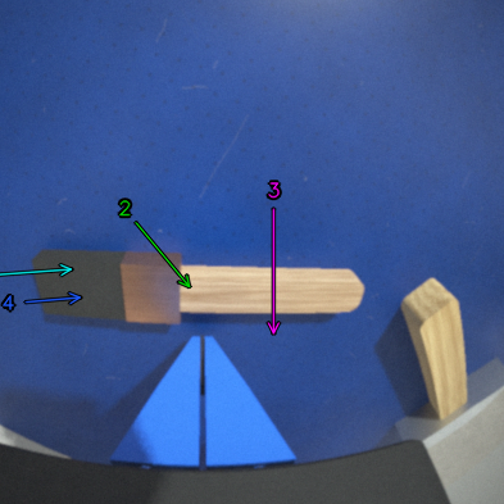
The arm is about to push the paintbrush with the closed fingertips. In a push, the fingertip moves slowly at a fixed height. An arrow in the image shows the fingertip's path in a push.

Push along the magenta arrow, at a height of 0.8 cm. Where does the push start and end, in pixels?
From (273, 208) to (273, 333)

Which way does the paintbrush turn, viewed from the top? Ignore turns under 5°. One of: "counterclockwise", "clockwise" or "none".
clockwise
